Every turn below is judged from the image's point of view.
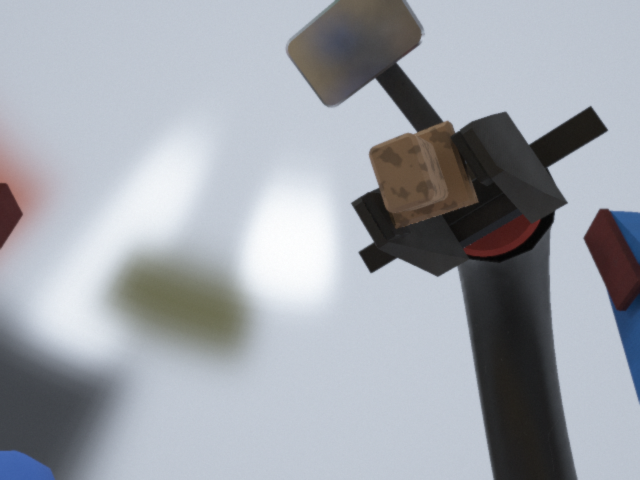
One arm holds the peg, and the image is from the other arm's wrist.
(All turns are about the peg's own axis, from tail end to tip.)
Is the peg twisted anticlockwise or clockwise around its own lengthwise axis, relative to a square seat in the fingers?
Clockwise
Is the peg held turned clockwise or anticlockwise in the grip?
Clockwise
